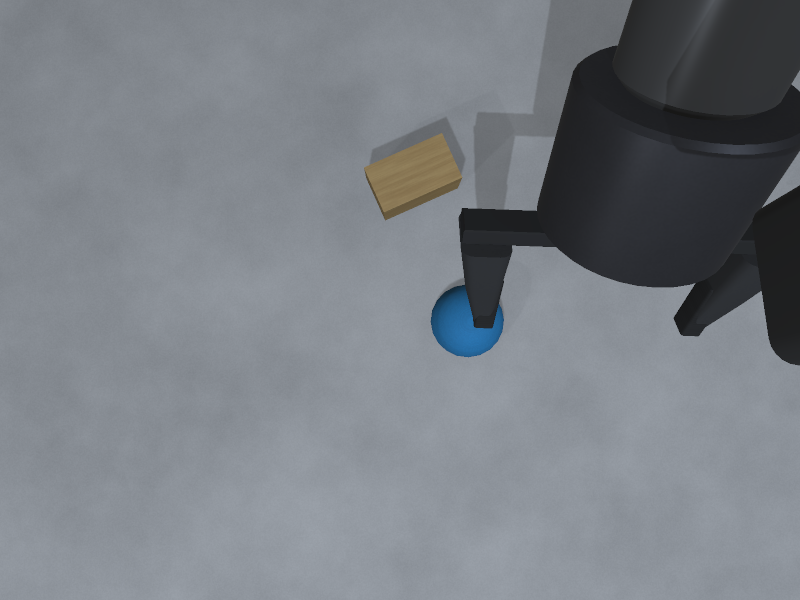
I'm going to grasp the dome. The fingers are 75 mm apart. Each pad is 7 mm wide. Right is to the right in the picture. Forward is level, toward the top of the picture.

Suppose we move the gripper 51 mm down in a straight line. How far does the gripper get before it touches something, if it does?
About 31 mm
